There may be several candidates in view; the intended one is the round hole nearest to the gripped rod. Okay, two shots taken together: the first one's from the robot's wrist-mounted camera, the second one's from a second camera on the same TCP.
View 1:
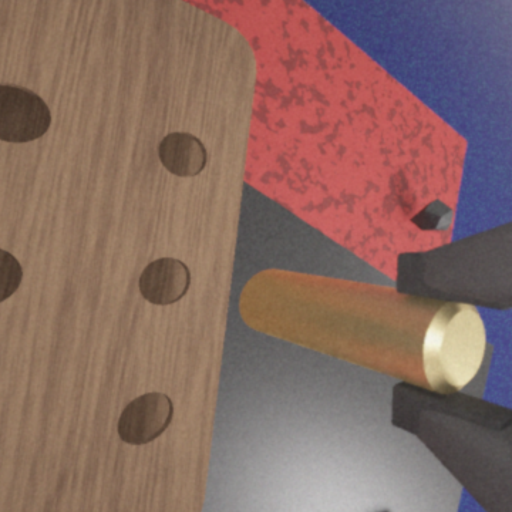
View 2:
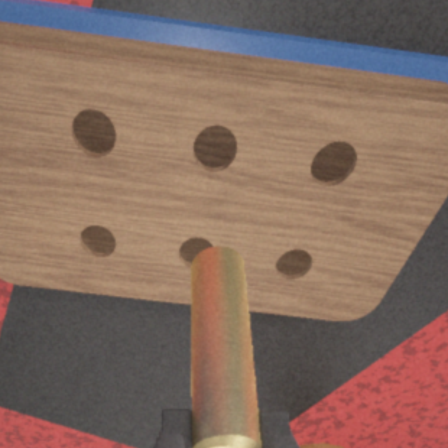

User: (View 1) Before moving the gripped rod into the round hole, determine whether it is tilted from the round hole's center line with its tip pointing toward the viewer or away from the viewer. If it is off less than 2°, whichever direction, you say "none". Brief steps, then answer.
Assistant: If it were straight, the gripped rod would be seen about 33° from end-on
It's seen about 30° from end-on
Its rear end leans 33 - 30 = 3° toward the viewer, so its tip points away from the viewer
Answer: away
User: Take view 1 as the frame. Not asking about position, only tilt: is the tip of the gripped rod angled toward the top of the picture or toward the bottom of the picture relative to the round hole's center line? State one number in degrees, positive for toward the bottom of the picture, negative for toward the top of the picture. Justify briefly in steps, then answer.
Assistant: Tip at [266, 299]
50 mm back along its center line: [384, 328]
If it were straight, that would be at [396, 317]
The difference has a component of 12.1 px toward the bottom of the picture
At about 4.69 px/mm, that's 12.1 / 4.69 = 2.6 mm
Its rear end leans asin(2.6 / 50) = 3° that way, so its tip points toward the top of the picture
Answer: -3
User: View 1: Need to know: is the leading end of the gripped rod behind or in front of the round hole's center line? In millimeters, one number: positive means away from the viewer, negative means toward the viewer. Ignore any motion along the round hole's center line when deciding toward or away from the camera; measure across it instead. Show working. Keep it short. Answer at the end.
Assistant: View 1: tip at [266, 299], round hole at [165, 281]
View 2: tip at [217, 264], round hole at [215, 149]
Let g be the gap along the axis, d the offset away from view 1's camera, and s the offset downward in view 1
s ≈ 1.5 mm
In view 1 it looks 25.5 mm out along the axis: 0.39 g + 0.92 d - 0.01 s = 25.5
In view 2 it looks 33.0 mm out along the axis: 0.43 g - 0.86 d + 0.27 s = 33.0
Solving: g = 71.0 mm, d = -2.4 mm
Answer: -2.4
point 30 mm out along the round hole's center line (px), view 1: [204, 286]
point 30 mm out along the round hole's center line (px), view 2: [215, 188]
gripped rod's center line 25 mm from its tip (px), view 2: [220, 320]
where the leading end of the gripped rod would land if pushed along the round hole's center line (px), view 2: [216, 156]
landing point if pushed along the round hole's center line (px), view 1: [158, 284]
